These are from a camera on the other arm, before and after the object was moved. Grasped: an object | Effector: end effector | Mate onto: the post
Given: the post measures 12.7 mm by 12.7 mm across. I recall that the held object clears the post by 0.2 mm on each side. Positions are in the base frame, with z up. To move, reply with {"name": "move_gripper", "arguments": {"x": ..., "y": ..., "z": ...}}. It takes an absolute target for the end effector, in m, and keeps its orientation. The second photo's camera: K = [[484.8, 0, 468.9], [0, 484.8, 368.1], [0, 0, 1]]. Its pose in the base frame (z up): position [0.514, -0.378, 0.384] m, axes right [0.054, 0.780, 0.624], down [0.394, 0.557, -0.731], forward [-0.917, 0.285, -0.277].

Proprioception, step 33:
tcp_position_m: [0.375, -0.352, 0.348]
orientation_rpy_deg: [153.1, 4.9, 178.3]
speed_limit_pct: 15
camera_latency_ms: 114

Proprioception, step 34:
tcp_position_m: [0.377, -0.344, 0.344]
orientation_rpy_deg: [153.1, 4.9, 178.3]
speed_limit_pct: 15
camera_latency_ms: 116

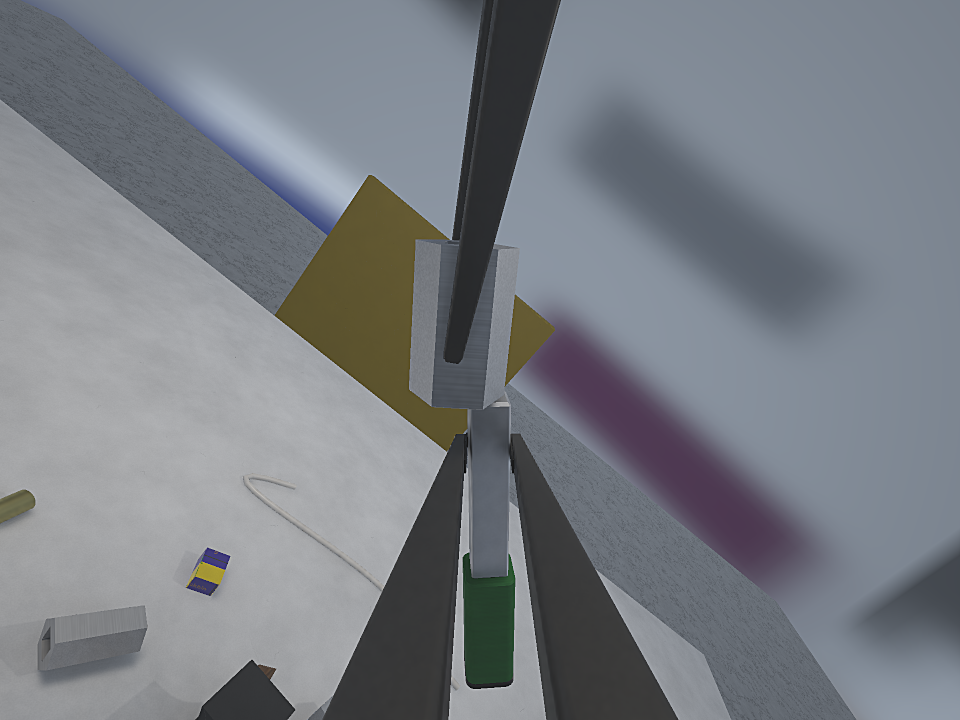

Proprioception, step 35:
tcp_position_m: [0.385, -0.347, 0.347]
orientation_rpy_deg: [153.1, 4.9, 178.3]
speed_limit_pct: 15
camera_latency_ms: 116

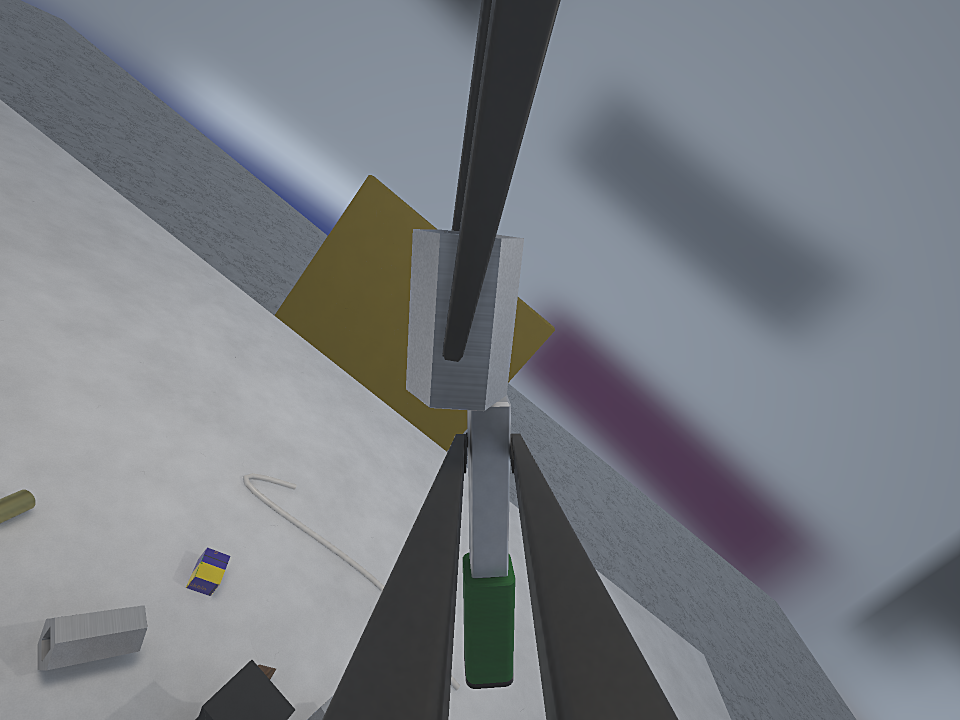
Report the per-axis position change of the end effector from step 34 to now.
[0.008, -0.003, 0.003]

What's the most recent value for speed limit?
15%
